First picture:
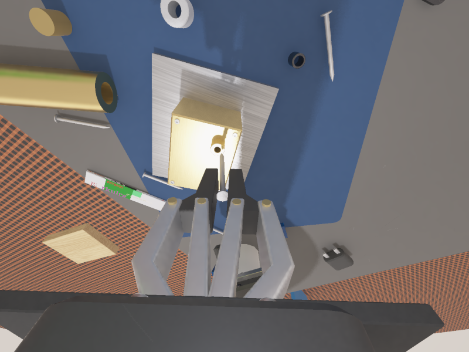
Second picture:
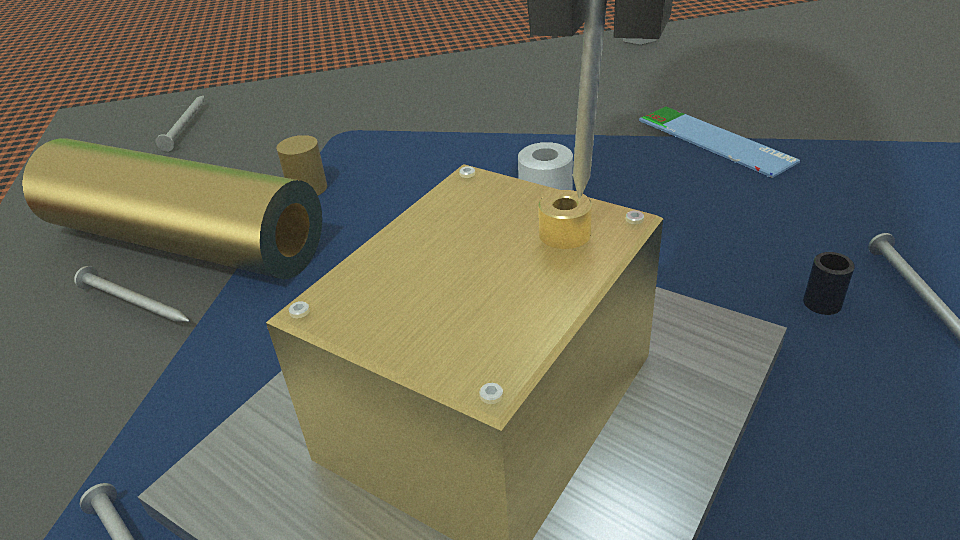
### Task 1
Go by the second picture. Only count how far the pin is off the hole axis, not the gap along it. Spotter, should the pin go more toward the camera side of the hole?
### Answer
No

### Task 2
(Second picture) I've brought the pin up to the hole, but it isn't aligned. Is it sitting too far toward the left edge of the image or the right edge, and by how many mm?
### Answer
The right edge, 3.4 mm

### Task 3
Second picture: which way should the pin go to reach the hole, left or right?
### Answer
left

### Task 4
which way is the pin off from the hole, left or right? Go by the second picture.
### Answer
right

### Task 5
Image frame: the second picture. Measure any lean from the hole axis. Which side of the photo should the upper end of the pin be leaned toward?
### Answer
The left.

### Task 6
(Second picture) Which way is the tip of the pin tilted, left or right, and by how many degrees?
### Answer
Left, 3 degrees
